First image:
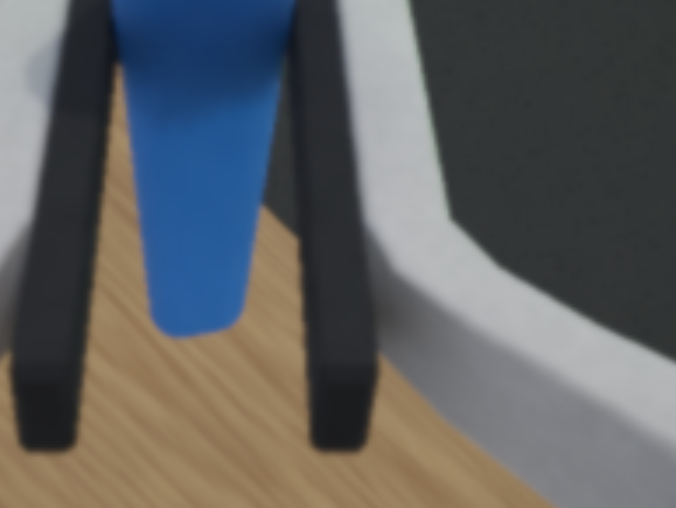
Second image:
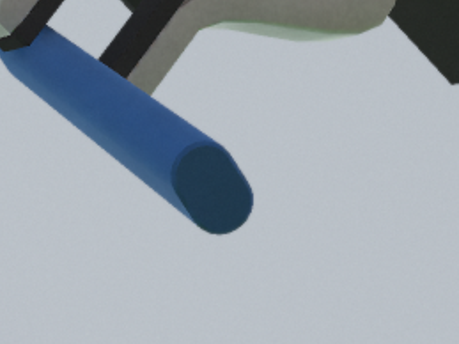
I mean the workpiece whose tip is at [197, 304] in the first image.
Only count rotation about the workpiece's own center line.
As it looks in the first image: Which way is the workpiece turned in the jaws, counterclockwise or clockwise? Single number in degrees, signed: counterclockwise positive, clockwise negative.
11

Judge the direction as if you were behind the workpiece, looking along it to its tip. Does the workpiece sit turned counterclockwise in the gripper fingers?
Yes

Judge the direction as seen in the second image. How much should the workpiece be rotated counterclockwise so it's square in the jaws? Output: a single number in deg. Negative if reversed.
11

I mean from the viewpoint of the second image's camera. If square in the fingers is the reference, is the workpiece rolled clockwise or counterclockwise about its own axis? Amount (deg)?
Clockwise, 11 degrees
